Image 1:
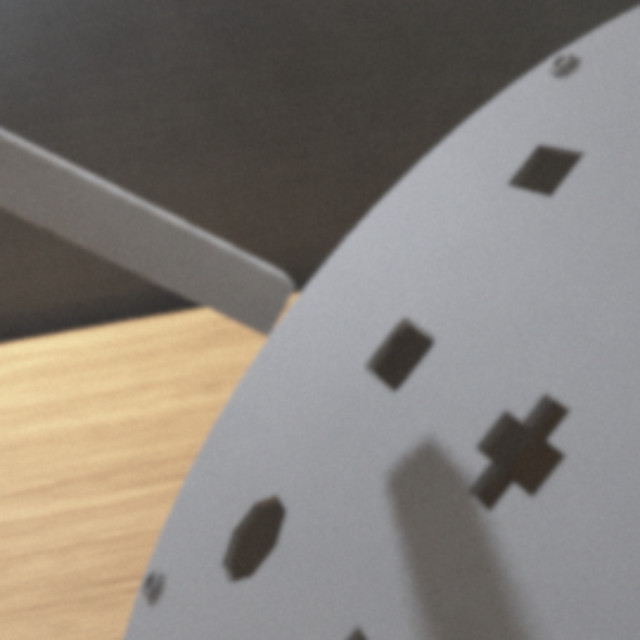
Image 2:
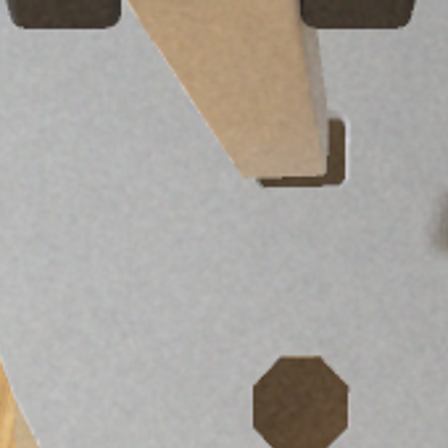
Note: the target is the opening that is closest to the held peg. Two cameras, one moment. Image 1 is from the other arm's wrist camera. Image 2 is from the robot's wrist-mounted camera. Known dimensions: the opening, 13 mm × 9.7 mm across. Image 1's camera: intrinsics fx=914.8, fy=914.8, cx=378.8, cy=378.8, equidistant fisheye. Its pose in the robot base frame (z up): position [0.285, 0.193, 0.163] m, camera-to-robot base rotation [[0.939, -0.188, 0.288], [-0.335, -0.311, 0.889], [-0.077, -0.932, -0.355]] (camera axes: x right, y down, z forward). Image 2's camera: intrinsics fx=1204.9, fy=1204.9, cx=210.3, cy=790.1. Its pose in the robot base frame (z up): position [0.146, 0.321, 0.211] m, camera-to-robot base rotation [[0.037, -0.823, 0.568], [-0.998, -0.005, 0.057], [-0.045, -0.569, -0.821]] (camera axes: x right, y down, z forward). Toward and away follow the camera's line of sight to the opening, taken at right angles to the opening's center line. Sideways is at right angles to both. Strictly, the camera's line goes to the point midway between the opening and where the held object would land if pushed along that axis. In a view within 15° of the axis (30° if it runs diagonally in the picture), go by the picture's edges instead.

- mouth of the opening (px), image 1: x=398, y=354
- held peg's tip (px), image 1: x=275, y=303
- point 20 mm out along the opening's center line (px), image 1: x=301, y=278
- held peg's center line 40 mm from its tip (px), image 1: x=30, y=181
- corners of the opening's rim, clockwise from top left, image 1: x=403, y=318, x=434, y=341, x=393, y=392, x=365, y=366
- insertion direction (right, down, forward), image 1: [0.71, 0.54, 0.46]
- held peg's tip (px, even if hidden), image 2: x=283, y=142
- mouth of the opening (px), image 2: x=302, y=151
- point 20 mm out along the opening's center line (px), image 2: x=305, y=97
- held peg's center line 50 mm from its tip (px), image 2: x=252, y=55
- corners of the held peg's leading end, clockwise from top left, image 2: x=242, y=111, x=324, y=108, x=323, y=172, x=243, y=175
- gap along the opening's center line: 20 mm
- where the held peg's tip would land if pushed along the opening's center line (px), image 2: x=283, y=189
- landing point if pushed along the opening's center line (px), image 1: x=371, y=375
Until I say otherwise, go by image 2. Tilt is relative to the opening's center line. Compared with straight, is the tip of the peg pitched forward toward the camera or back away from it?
The tip is pitched back away from the camera.
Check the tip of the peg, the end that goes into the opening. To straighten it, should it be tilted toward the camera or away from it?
Toward the camera
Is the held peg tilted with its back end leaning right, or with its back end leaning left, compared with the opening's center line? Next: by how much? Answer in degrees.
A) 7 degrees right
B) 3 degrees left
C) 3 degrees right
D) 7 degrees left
B
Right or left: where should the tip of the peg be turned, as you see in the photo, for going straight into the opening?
left
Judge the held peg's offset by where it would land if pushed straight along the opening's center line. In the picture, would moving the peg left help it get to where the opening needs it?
No
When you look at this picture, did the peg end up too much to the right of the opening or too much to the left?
left
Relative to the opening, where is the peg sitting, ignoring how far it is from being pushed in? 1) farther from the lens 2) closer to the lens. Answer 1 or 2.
2
